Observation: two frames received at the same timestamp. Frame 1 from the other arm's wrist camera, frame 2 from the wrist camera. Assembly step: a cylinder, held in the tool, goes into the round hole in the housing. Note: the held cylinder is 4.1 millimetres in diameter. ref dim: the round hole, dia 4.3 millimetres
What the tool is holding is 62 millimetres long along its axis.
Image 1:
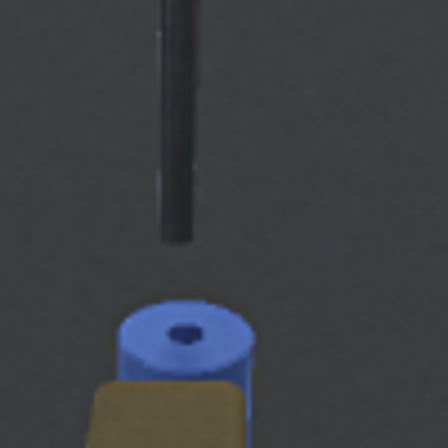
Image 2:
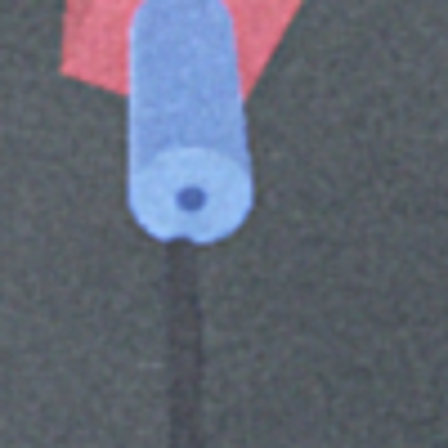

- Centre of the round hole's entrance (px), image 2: (191, 198)
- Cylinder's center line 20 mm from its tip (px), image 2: (184, 370)
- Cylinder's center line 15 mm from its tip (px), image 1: (178, 112)
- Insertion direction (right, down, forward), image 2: [0.00, -0.68, 0.73]
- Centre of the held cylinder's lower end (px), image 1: (175, 236)
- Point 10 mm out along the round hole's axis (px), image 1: (187, 255)
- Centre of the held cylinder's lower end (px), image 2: (180, 248)
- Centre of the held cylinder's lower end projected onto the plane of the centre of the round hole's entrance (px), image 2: (177, 188)
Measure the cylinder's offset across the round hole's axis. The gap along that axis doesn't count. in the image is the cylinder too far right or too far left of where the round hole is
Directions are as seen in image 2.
too far left
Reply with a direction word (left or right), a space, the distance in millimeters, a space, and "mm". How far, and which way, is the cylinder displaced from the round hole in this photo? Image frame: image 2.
left 1.6 mm
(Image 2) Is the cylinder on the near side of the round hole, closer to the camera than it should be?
Yes
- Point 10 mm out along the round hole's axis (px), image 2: (193, 251)
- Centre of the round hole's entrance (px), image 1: (185, 334)
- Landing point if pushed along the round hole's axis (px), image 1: (173, 325)
